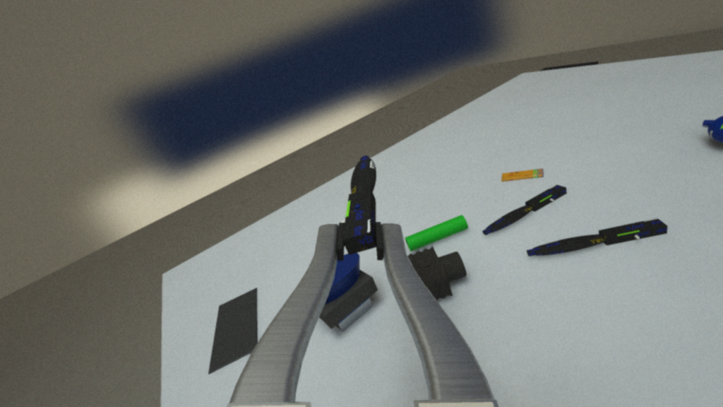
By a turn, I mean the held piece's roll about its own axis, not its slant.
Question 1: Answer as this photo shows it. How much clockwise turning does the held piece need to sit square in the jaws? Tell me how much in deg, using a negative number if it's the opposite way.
20
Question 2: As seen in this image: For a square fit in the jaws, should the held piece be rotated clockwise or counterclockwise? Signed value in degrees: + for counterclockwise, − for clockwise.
-20
